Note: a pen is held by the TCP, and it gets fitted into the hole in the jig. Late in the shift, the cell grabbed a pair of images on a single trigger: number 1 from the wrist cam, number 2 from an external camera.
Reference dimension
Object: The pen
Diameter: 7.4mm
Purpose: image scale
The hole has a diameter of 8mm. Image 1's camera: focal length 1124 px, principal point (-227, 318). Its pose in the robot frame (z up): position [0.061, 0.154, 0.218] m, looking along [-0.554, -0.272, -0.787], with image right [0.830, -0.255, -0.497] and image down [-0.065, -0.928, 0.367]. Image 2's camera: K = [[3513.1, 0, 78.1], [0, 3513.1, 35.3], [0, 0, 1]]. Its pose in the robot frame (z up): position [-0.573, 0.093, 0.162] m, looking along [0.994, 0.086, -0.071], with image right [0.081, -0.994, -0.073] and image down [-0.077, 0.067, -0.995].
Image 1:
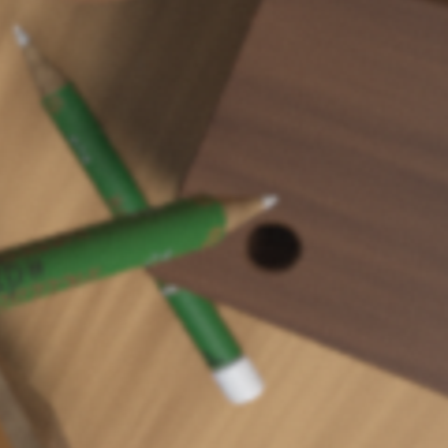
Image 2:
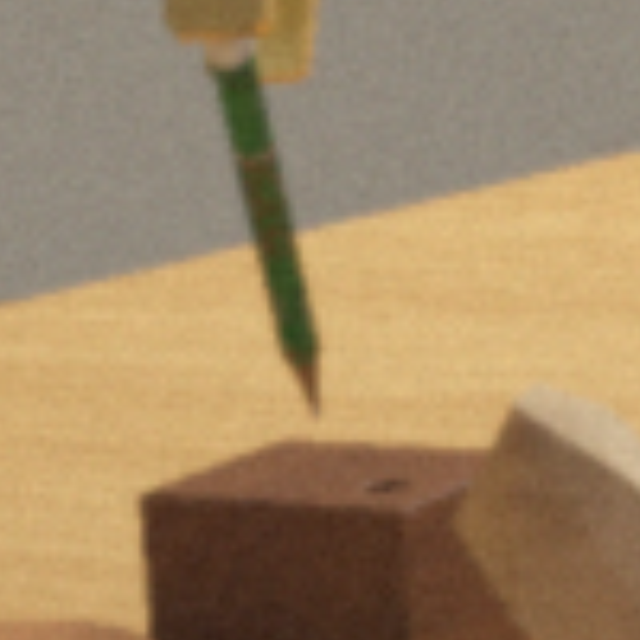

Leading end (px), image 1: (274, 198)
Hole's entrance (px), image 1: (271, 247)
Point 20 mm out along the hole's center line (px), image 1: (250, 292)
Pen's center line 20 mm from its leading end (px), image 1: (176, 227)
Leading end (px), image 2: (316, 417)
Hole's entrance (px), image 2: (385, 486)
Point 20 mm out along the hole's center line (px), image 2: (377, 371)
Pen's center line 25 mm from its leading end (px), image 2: (290, 305)
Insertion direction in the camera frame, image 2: [0.07, 0.99, 0.07]
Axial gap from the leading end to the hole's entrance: 12.0 mm
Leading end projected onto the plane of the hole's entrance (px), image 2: (321, 485)
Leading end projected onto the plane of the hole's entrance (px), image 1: (286, 176)

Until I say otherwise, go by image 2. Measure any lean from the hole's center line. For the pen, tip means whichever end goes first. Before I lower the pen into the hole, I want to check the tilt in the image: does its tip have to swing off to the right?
No

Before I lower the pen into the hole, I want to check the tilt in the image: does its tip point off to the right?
Yes

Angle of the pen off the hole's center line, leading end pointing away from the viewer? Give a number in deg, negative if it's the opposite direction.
29

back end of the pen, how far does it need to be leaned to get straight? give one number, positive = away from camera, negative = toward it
+29°

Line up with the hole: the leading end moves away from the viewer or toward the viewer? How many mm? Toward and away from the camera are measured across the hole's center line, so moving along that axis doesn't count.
3.7 mm toward

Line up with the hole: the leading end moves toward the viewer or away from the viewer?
Toward

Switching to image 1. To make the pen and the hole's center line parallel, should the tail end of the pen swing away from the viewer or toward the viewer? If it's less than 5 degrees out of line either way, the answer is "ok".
Toward

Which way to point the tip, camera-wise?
Away from the camera.
